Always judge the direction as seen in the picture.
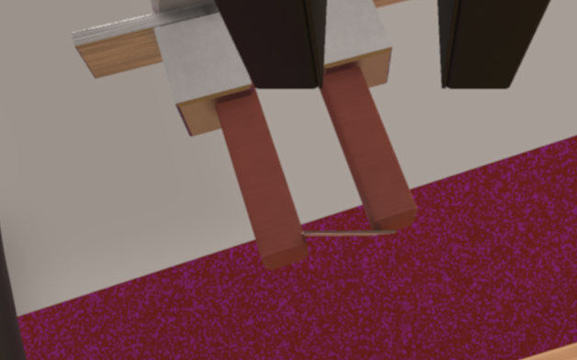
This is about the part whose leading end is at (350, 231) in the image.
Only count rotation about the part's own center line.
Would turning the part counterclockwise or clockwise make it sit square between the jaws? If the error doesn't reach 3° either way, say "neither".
Counterclockwise
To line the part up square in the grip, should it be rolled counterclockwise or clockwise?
Counterclockwise
